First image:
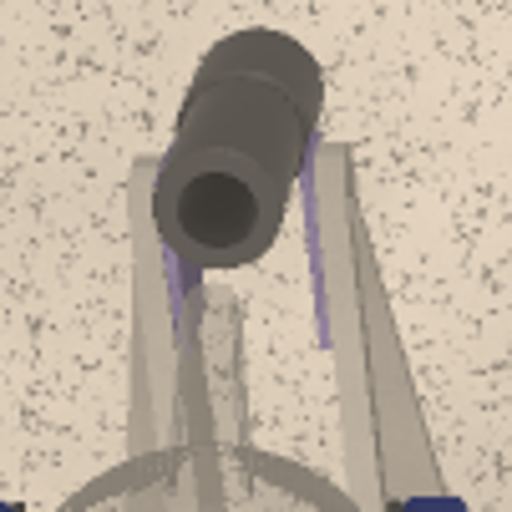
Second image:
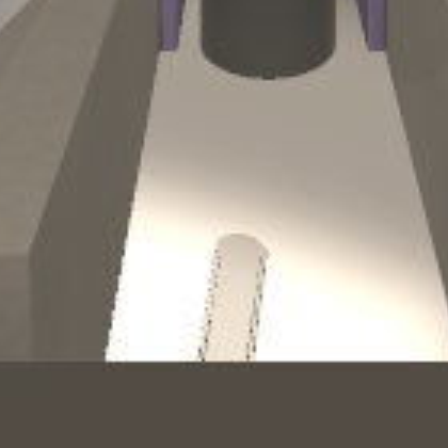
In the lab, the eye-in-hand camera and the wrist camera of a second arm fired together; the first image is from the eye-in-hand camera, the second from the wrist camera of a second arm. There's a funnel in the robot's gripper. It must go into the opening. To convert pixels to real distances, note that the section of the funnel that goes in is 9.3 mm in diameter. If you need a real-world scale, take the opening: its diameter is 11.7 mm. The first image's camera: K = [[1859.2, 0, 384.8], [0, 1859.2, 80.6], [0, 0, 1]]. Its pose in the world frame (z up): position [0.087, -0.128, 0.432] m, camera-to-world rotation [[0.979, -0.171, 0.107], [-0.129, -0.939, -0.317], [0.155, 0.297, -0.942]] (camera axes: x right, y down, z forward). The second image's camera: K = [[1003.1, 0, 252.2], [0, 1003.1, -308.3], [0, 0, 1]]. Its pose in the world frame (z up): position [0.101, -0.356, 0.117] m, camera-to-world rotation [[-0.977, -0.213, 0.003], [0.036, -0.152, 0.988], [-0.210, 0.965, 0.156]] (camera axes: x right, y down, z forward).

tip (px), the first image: [211, 308]
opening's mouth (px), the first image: [217, 210]
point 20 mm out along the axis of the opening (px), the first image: [196, 270]
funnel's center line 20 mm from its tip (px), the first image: [210, 387]
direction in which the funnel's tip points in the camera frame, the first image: [-0.08, -0.34, 0.94]
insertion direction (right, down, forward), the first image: [0.05, -0.33, 0.94]
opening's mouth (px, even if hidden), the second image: [267, 44]
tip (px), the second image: [241, 250]
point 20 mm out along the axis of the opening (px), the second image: [267, 177]
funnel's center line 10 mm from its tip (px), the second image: [232, 314]
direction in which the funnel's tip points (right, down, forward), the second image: [0.13, -0.98, -0.12]
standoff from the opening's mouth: 31.2 mm
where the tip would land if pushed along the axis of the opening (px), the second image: [241, 46]
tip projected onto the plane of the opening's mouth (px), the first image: [243, 211]

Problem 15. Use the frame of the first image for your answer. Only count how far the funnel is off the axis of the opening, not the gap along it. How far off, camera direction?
1.2 mm too close to the camera.

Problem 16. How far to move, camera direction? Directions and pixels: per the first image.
1.2 mm away from the camera.

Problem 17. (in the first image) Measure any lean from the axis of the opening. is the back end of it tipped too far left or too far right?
right

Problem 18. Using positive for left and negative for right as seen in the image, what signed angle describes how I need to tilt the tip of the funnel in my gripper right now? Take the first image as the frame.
-8°
